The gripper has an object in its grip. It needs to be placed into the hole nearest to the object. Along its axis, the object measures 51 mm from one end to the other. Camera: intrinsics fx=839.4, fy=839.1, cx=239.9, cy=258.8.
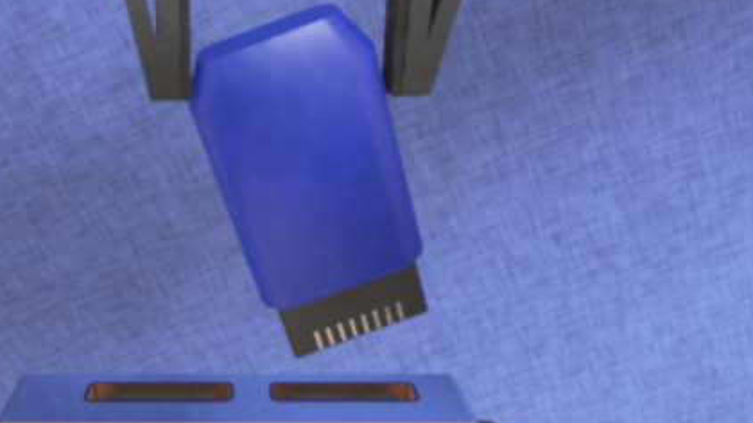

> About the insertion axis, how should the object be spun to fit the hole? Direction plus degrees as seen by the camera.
CW 7°
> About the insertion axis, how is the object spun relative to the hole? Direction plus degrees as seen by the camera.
CCW 7°
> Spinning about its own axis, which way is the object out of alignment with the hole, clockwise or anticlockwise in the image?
It's out anticlockwise.
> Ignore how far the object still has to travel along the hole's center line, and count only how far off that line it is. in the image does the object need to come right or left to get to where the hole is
left
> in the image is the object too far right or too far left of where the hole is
too far right
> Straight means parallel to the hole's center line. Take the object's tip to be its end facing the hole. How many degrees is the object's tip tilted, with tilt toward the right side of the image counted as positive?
16°
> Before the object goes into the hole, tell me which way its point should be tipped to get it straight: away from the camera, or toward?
Toward
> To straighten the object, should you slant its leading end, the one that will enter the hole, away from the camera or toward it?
toward
